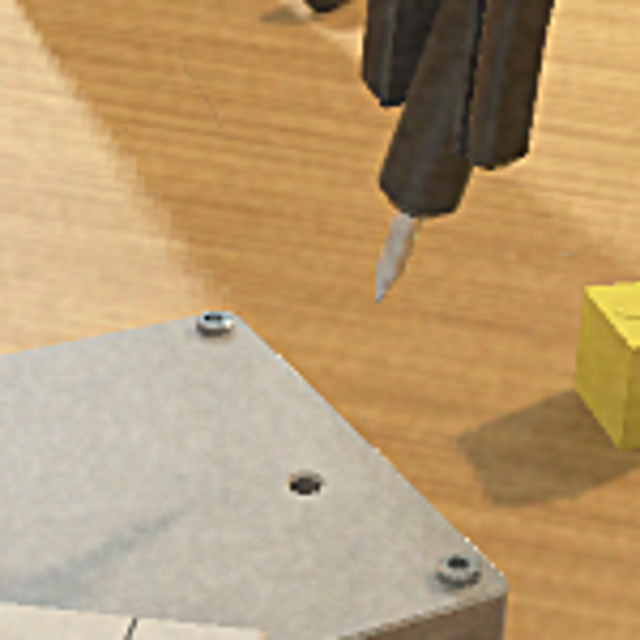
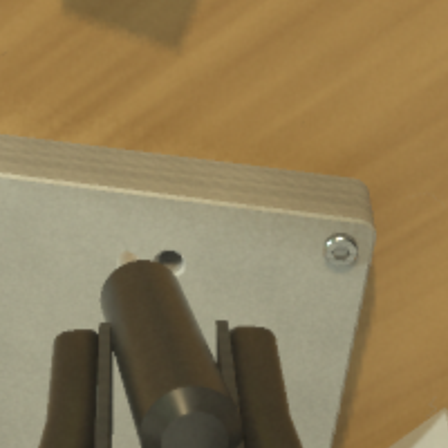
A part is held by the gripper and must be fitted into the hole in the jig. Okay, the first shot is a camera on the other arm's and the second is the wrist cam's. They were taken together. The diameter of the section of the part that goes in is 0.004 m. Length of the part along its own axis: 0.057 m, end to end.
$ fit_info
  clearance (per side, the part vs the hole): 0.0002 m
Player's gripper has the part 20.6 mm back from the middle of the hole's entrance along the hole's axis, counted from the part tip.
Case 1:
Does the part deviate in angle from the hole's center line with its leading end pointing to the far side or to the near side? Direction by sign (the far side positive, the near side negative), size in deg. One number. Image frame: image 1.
5
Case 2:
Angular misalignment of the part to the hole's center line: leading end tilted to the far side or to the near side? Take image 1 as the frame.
Far side
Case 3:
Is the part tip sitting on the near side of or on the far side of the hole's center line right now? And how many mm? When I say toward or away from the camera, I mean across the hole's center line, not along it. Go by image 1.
Far side, 13 mm
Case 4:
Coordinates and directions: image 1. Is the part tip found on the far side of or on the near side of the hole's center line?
Far side
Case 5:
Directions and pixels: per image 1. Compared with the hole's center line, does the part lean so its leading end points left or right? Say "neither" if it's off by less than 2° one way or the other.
Left
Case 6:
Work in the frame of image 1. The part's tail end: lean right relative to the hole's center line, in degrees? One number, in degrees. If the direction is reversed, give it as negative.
16
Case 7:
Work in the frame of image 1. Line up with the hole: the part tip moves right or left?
Left
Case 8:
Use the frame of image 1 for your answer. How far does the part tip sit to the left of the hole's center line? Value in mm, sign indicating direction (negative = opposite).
-9
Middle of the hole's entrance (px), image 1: (305, 482)
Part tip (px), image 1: (376, 302)
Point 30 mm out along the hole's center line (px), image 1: (310, 280)
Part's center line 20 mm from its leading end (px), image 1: (424, 177)
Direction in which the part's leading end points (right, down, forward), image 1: [-0.33, 0.79, 0.52]
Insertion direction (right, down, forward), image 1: [-0.06, 0.88, 0.48]
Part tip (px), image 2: (123, 251)
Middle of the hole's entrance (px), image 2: (170, 263)
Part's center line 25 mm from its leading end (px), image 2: (149, 320)
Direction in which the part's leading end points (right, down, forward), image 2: [-0.09, -0.27, 0.96]
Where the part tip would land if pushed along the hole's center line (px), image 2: (135, 186)
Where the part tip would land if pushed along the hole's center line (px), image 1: (371, 434)
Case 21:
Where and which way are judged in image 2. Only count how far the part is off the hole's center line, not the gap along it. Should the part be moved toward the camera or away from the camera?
away from the camera
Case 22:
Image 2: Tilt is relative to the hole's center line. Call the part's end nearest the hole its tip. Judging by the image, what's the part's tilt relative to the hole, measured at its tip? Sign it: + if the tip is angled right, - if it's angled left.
-12°
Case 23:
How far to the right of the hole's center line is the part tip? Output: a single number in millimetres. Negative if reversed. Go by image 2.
-8
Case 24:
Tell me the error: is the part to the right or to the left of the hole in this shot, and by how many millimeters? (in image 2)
To the left, 8 millimeters
